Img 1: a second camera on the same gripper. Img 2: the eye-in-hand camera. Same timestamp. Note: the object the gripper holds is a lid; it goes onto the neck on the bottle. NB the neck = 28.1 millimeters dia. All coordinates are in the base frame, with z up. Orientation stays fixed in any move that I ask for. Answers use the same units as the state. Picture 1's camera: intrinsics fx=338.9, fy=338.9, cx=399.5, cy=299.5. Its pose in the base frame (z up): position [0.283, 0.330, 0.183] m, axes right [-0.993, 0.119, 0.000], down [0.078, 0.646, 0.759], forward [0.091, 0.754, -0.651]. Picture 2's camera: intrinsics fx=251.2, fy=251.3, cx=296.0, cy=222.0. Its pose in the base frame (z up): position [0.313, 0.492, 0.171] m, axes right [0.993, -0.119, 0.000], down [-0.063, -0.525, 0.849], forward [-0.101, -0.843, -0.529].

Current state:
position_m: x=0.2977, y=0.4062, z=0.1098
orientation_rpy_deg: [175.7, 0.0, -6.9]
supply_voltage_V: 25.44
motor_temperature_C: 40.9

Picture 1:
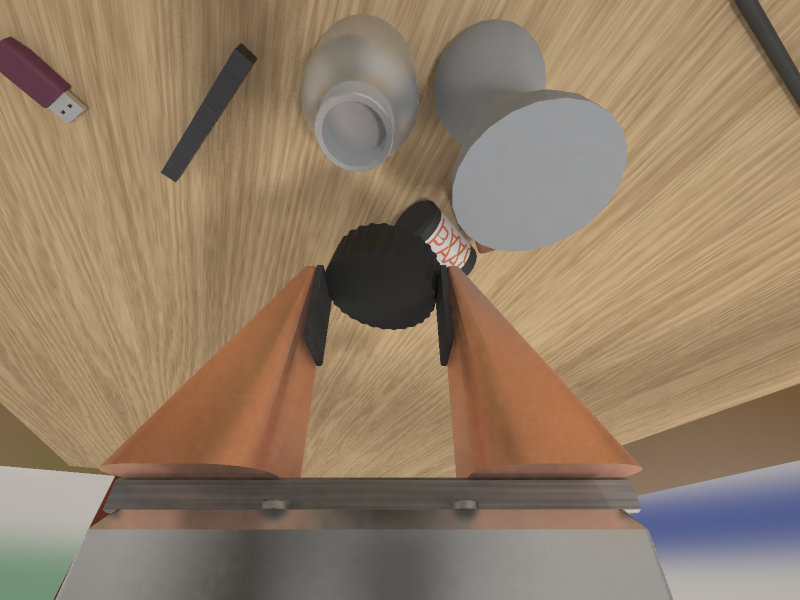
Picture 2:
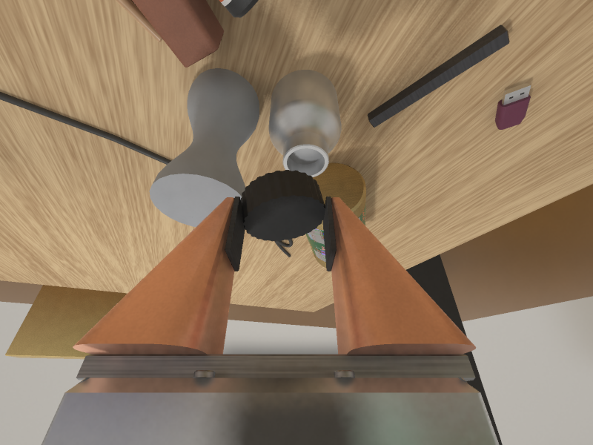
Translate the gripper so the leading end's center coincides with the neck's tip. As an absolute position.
x=0.3072, y=0.3821, z=0.0661
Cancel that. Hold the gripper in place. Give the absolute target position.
x=0.2977, y=0.4062, z=0.1098
